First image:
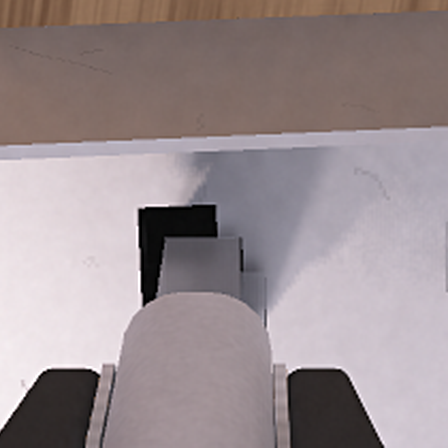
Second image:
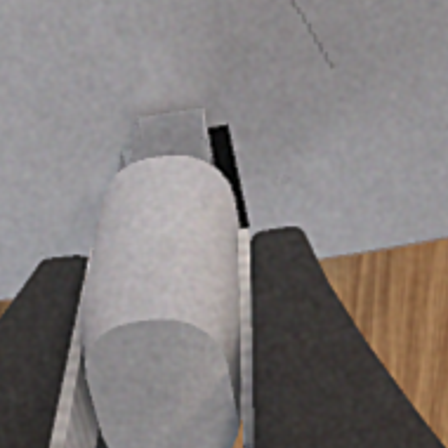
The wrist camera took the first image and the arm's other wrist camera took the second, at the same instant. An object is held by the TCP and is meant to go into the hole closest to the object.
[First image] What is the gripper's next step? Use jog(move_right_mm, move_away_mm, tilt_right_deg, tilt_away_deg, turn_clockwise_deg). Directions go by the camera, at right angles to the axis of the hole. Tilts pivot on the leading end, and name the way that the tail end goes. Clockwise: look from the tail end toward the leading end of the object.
jog(-2.1, -2.5, 3, 0, -2)
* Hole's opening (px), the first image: x=179, y=269
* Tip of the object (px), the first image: x=203, y=296
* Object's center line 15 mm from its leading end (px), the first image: x=197, y=384
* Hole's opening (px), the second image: x=205, y=182
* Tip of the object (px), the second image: x=180, y=163
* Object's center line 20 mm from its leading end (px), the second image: x=173, y=262
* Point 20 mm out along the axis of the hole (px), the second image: x=192, y=284
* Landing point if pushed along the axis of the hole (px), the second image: x=180, y=162
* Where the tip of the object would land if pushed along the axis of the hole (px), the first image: x=203, y=295
